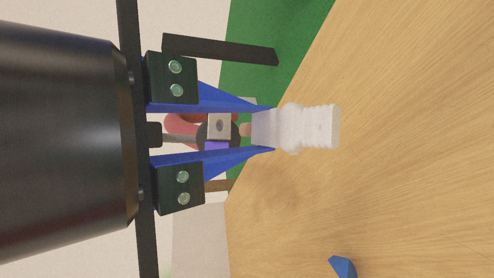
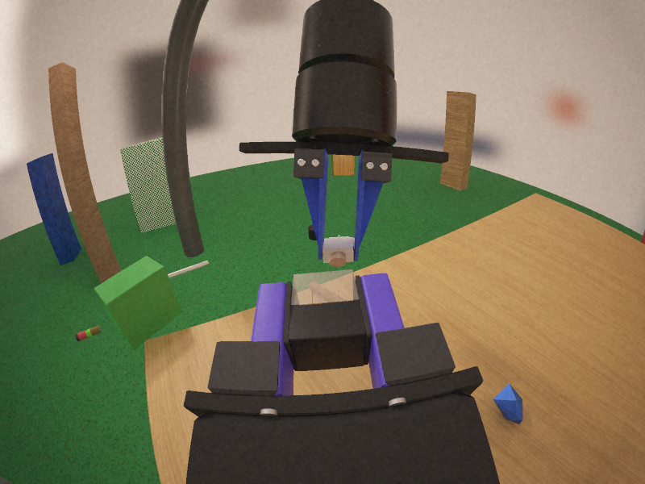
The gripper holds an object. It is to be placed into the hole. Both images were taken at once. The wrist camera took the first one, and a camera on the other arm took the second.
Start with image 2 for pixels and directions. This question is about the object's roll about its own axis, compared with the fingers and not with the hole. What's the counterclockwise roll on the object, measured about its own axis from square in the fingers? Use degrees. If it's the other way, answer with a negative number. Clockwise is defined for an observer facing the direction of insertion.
-6

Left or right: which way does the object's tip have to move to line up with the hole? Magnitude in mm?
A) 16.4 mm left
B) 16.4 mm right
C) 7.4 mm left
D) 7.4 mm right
C

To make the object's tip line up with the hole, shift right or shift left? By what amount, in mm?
left, 7.4 mm

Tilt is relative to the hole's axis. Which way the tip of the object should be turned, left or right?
It should be turned to the right.

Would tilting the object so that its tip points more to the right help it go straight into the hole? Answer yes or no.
yes

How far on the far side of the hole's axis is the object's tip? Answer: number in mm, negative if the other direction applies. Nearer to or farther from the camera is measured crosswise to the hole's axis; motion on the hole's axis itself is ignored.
12.0

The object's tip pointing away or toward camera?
toward

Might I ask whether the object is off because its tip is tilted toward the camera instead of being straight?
Yes

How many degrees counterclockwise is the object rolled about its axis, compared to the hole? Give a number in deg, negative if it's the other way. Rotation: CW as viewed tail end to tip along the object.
1
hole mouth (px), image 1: (220, 125)
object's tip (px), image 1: (241, 129)
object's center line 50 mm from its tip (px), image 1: (298, 127)
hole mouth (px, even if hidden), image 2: (324, 289)
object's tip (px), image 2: (337, 262)
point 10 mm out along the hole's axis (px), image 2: (323, 274)
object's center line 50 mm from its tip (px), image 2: (339, 245)
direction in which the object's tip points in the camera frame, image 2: [-0.07, 0.15, -0.99]
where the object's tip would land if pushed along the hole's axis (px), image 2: (343, 307)
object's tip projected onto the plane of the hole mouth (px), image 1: (233, 134)

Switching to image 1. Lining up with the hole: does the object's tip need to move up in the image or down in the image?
up
